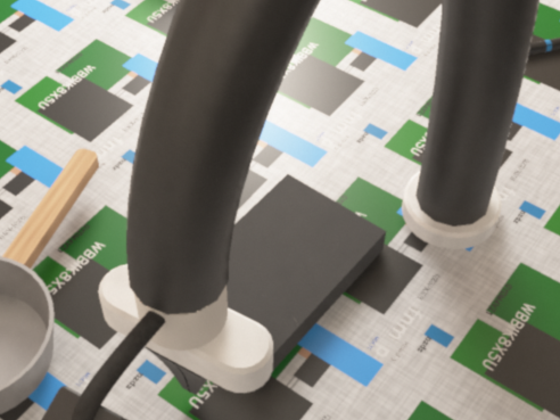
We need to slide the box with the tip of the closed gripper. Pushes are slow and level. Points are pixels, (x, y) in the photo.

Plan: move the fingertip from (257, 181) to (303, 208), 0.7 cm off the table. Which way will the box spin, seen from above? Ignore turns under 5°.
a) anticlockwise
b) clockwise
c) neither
b
